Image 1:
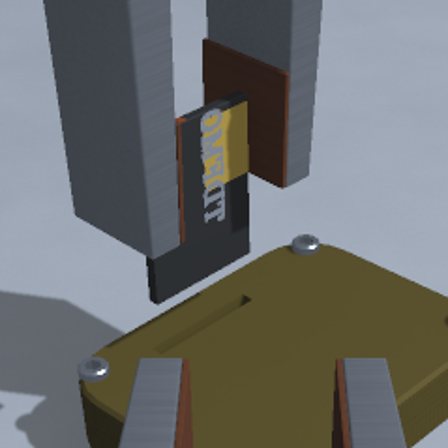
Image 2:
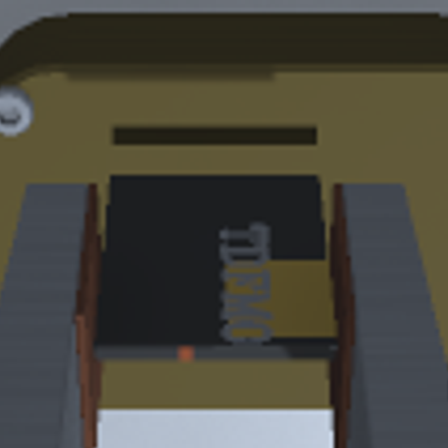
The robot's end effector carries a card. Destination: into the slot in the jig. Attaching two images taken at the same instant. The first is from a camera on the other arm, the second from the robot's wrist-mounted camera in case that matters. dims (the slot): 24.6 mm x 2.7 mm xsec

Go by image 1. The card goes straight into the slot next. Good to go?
Yes. It's lined up and straight, so guide it straight in.
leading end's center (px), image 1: [201, 277]
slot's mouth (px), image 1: [203, 323]
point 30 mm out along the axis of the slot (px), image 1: [195, 181]
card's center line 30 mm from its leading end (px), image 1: [193, 125]
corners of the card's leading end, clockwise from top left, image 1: [149, 301], [242, 249], [250, 253], [157, 306]
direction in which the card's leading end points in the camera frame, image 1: [0.01, 0.76, 0.65]
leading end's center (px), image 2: [214, 182]
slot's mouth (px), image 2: [214, 135]
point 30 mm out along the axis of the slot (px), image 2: [214, 279]
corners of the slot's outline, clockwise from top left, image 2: [111, 125], [317, 125], [316, 145], [112, 145]
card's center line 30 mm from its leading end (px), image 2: [215, 341]
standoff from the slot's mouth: 10.5 mm
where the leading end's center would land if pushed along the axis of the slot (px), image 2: [214, 136]
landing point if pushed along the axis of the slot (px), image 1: [203, 323]
